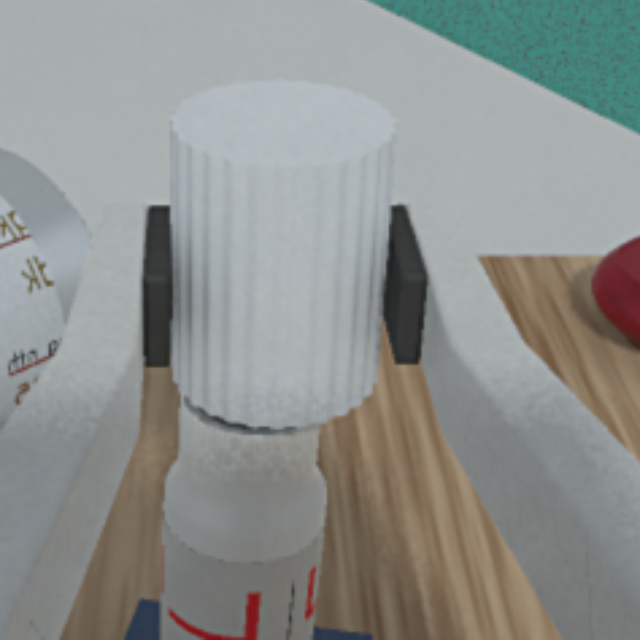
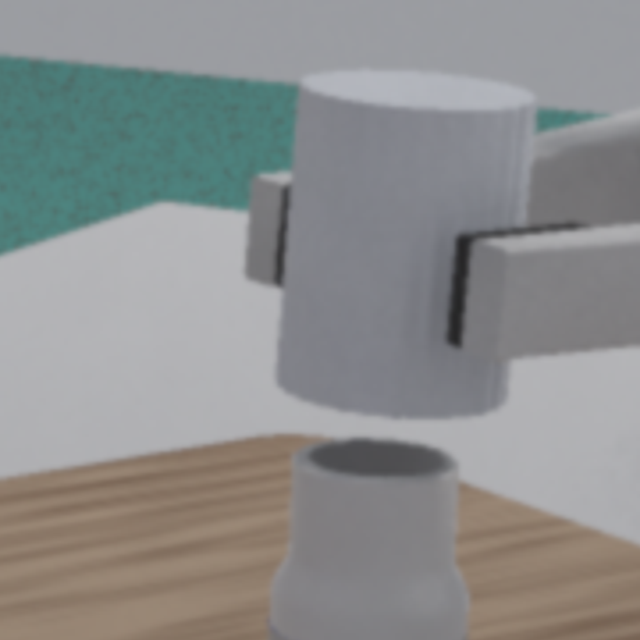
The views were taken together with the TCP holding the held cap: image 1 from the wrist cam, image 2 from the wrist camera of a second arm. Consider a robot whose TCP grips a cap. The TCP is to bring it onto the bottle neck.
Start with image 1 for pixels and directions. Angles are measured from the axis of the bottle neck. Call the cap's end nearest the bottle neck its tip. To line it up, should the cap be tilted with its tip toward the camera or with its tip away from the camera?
Tilt it 2° with its tip toward the camera.
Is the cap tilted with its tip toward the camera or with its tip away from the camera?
It's tilted 2° with its tip away from the camera.
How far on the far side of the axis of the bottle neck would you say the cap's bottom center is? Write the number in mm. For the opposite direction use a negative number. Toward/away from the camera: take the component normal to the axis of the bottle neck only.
-3.1
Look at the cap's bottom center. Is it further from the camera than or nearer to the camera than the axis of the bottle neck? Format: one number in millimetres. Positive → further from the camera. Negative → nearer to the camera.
-3.1
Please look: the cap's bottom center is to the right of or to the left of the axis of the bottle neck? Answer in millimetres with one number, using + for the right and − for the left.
2.3
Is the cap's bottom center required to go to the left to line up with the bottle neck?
Yes
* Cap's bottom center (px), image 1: (274, 368)
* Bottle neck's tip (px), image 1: (251, 396)
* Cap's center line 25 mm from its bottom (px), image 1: (281, 152)
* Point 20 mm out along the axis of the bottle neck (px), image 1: (261, 234)
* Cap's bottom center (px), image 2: (390, 389)
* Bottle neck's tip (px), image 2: (375, 458)
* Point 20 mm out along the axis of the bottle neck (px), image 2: (385, 248)
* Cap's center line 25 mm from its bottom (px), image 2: (414, 126)
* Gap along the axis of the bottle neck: 5.8 mm
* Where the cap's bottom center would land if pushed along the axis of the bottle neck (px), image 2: (387, 449)
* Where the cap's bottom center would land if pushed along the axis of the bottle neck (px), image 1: (271, 413)
